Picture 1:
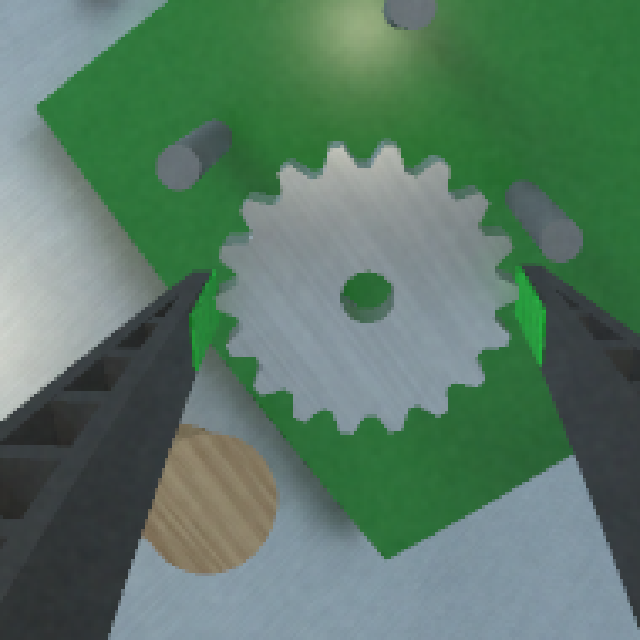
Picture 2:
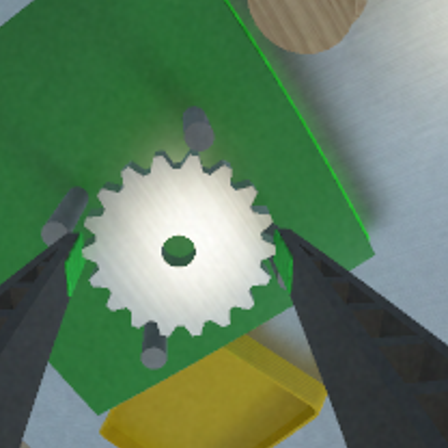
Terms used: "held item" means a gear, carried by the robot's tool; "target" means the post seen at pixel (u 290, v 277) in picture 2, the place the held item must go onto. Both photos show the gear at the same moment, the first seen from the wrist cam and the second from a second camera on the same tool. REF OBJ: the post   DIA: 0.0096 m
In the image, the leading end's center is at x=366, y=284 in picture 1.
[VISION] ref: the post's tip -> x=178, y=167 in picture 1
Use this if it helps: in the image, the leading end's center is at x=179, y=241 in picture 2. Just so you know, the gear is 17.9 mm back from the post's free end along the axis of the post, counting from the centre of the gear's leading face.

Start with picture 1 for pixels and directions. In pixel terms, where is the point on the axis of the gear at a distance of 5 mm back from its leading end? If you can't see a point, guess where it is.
x=367, y=292
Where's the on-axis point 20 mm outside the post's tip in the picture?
x=155, y=185
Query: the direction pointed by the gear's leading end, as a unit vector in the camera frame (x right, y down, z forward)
[-0.04, -0.32, 0.95]
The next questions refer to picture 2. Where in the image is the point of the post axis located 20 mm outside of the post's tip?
x=302, y=303
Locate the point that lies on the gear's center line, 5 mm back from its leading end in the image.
x=178, y=247
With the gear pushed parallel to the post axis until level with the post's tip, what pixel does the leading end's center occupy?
x=178, y=222
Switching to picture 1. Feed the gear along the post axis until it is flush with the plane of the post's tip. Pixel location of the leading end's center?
x=365, y=258
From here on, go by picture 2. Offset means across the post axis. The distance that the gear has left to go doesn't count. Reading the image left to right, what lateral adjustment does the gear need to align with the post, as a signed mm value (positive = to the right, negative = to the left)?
+32 mm
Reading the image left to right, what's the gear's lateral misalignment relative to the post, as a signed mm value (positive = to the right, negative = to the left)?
-32 mm
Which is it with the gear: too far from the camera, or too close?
Too close to the camera, 31 mm.
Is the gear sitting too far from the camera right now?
No
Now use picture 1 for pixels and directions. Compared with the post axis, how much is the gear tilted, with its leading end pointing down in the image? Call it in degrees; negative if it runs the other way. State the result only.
0.0
